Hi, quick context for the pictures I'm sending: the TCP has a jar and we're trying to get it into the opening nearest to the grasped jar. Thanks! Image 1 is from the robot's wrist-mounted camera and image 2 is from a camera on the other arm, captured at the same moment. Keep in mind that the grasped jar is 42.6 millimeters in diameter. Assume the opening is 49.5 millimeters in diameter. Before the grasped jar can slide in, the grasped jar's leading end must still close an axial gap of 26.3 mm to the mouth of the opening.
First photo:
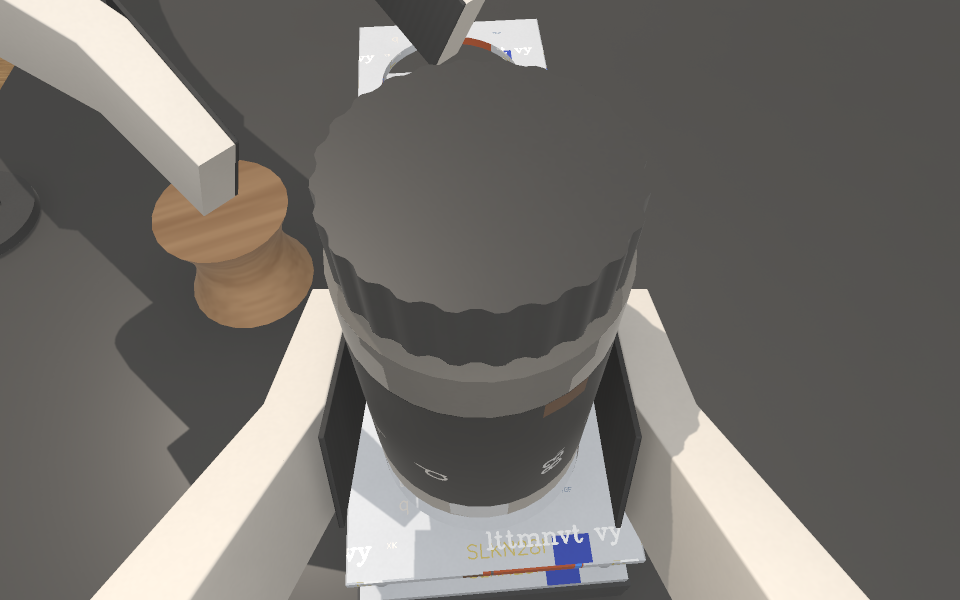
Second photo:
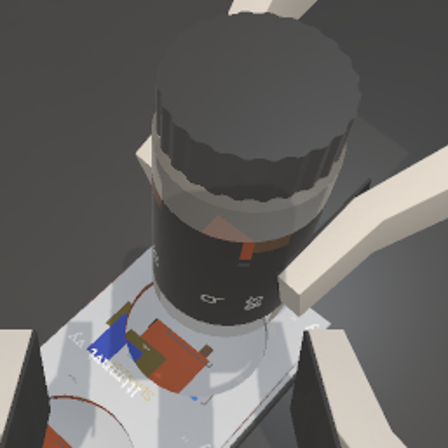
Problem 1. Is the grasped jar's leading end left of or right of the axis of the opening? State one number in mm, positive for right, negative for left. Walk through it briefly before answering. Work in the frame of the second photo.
Leading end at (220, 278), opening at (196, 329)
Gap along the axis ≈ 26.3 mm
Pushed straight in, it lands at (213, 316)
Its miss has a component of 14.4 px right
Scale that way ≈ 2.86 px/mm
Offset = 14.4 / 2.86 = 5.0 mm
Final answer: 5.0
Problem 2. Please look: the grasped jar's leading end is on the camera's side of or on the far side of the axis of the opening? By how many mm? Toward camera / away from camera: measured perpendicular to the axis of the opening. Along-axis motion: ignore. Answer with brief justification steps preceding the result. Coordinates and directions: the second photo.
The second photo: leading end at (220, 278), opening at (196, 329)
The first photo: leading end at (480, 419), opening at (481, 430)
Let g be the gap along the axis, d the offset away from the second photo's camera, and s the offset to the right in the second photo
s ≈ 5.0 mm
In the second photo it looks 16.9 mm out along the axis: 0.44 g + 0.9 d - 0.02 s = 16.9
In the first photo it looks 2.3 mm out along the axis: 0.37 g - 0.74 d - 0.56 s = 2.3
Solving: g = 26.1 mm, d = 6.1 mm
Final answer: 6.1 mm to the far side
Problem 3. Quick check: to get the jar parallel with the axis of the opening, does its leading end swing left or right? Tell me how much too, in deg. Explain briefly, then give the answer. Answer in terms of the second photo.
Leading end at (220, 278)
50 mm back along its center line: (241, 170)
If it were straight, that would be at (241, 170)
The difference has a component of 0.0 px right
At about 4.24 px/mm, that's 0.0 / 4.24 = 0.0 mm
Its back end leans asin(0.0 / 50) = 0° that way
Final answer: 0 degrees
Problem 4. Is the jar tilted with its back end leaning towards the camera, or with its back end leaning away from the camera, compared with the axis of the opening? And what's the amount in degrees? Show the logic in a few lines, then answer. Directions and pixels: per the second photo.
Leading end at (220, 278)
50 mm back along its center line: (241, 170)
If it were straight, that would be at (241, 170)
The difference has a component of 0.0 px away from the camera
At about 3.32 px/mm, that's 0.0 / 3.32 = 0.0 mm
Its back end leans asin(0.0 / 50) = 0° that way
Final answer: 0 degrees
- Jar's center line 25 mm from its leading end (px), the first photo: (480, 365)
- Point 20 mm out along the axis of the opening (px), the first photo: (481, 397)
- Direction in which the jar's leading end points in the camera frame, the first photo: [0.00, 0.54, 0.84]
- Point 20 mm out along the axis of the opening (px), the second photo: (200, 302)
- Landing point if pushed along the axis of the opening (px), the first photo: (480, 460)
